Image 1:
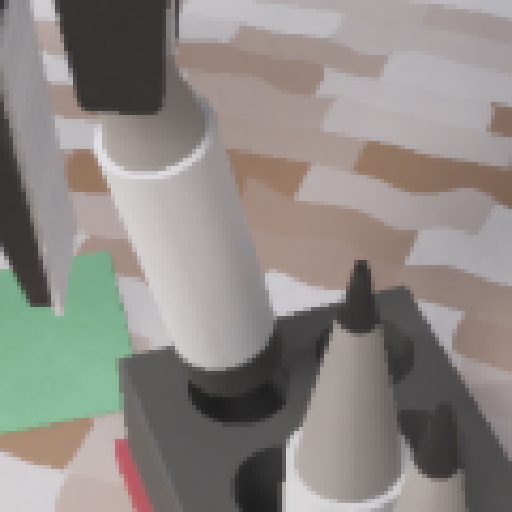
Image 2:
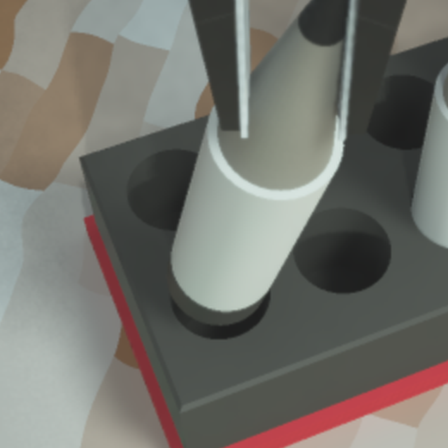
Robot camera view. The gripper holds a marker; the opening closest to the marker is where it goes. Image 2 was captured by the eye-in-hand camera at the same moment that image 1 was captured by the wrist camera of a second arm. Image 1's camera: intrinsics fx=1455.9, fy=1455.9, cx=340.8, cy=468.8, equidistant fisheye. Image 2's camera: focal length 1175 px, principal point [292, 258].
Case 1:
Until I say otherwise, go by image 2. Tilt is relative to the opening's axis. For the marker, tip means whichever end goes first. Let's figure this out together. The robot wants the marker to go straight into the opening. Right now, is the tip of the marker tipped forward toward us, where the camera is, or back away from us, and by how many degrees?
Back away from us, 11 degrees.
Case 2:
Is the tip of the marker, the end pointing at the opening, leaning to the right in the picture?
No
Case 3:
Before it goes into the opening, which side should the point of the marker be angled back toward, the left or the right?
It should be angled back toward the right.
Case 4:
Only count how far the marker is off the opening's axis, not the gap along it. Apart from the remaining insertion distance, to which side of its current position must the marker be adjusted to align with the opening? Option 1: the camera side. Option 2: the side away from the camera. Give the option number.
2
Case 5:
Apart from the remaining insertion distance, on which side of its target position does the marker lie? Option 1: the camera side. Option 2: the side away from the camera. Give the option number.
1
